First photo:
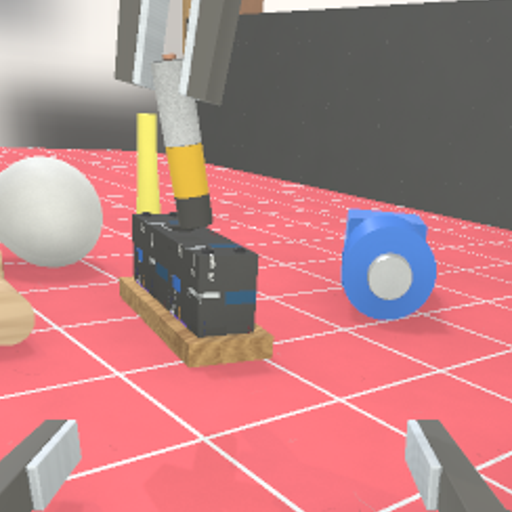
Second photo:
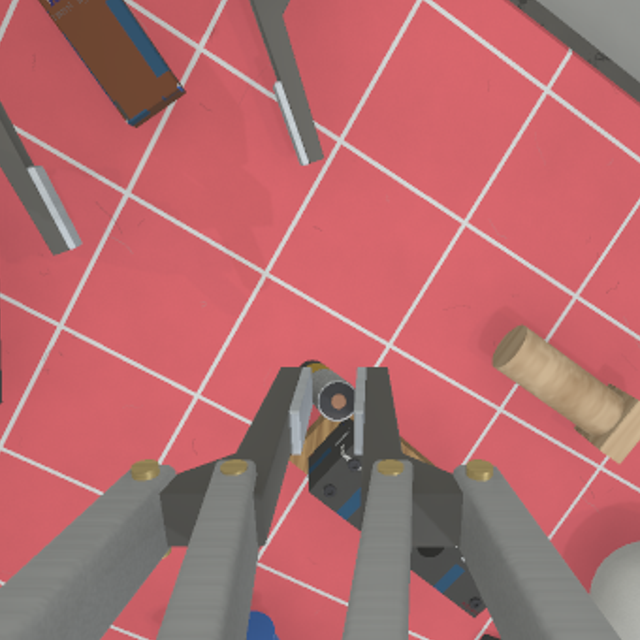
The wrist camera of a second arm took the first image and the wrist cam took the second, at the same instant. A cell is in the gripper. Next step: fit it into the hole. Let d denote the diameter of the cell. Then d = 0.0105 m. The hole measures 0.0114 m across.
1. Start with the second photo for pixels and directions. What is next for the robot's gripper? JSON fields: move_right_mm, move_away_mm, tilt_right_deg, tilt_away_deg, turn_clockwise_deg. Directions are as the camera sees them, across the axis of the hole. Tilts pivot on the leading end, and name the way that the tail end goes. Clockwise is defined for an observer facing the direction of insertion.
{"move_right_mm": 24.1, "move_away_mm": 82.2, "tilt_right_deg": -9, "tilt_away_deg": 5, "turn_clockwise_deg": 0}
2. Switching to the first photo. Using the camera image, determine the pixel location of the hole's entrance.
(181, 229)
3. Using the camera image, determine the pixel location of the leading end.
(196, 224)
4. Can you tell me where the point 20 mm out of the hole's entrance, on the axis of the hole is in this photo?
(181, 180)
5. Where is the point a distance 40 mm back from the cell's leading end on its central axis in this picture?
(172, 76)
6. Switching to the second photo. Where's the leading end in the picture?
(311, 376)
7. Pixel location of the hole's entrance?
(430, 544)
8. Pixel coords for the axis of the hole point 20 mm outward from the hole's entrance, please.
(442, 574)
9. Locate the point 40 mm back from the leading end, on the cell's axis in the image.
(335, 398)
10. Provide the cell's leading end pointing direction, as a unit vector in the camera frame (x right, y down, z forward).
[-0.25, -0.14, 0.96]
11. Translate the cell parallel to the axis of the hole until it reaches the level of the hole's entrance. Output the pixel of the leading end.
(311, 362)
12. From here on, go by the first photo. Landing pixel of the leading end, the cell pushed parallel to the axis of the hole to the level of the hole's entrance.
(195, 280)
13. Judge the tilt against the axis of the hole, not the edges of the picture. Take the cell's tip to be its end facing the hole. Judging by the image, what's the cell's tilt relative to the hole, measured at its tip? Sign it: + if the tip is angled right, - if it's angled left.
10°
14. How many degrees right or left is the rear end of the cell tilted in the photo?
10° left.
